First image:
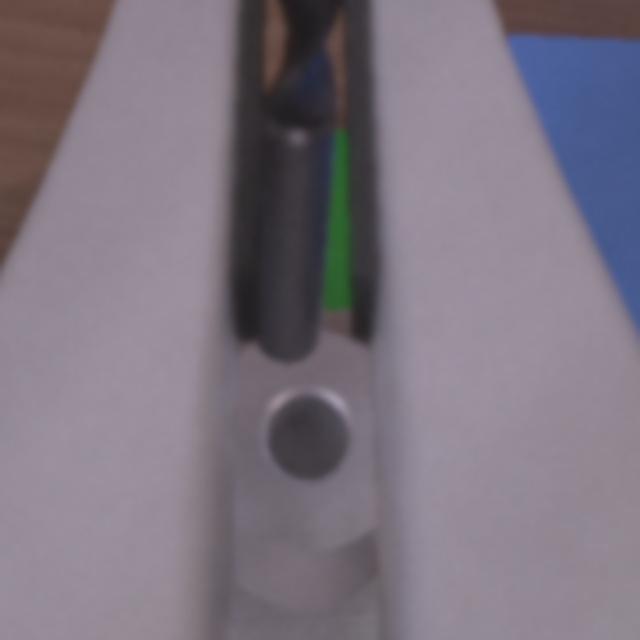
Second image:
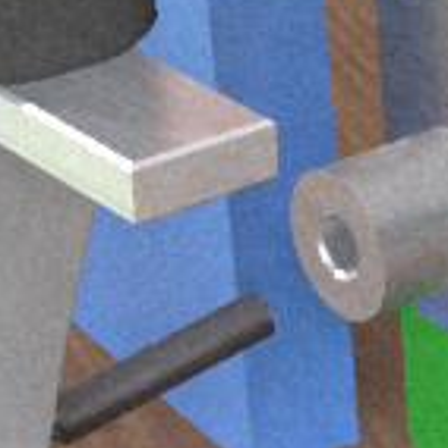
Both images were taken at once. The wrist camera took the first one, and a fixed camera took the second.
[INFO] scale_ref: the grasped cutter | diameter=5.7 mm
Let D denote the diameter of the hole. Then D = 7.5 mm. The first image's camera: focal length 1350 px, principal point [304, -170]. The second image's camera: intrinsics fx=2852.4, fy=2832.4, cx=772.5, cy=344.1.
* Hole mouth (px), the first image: [308, 434]
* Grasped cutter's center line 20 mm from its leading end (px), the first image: [294, 186]
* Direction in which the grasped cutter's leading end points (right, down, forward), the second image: [0.73, -0.45, 0.51]
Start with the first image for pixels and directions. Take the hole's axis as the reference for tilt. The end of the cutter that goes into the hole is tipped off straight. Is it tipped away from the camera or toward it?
toward
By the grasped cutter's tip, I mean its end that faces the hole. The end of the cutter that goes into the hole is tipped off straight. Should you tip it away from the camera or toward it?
away
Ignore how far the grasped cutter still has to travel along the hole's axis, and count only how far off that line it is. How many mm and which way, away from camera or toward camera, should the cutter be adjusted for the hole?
3.6 mm toward the camera.
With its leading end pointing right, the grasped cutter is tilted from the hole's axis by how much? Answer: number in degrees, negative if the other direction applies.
0
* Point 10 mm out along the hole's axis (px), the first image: [311, 390]
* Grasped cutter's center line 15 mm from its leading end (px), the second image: [155, 370]
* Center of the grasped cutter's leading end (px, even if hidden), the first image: [287, 336]
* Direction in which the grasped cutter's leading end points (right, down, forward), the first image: [-0.04, 0.79, 0.61]
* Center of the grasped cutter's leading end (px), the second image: [263, 311]
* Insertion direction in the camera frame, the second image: [0.73, -0.32, 0.61]
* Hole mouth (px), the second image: [337, 246]
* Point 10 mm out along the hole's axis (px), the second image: [266, 271]
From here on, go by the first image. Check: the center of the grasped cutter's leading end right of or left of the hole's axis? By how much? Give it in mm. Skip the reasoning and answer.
2.3 mm left
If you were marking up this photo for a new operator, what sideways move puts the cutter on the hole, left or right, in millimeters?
Right, 2.3 mm
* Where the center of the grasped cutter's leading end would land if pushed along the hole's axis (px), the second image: [348, 279]
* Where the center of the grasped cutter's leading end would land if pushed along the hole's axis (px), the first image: [285, 392]
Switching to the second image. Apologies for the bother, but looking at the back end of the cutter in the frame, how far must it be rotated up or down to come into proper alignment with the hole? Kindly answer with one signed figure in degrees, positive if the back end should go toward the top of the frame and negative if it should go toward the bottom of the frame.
+7°
